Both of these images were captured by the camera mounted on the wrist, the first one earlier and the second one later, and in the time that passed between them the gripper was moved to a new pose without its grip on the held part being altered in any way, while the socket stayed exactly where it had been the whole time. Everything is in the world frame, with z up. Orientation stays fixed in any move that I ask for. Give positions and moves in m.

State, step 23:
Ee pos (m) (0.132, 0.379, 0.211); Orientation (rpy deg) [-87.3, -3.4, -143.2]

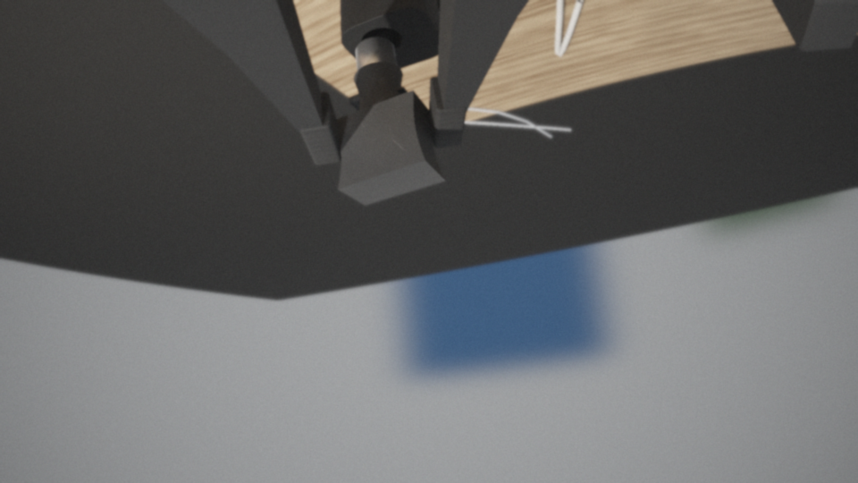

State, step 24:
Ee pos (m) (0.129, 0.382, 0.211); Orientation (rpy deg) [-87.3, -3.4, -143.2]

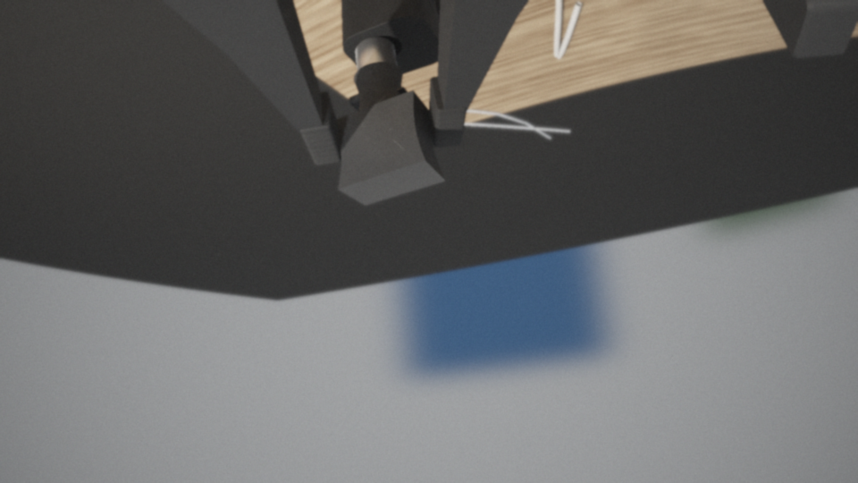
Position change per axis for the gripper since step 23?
(-0.003, 0.003, 0.000)
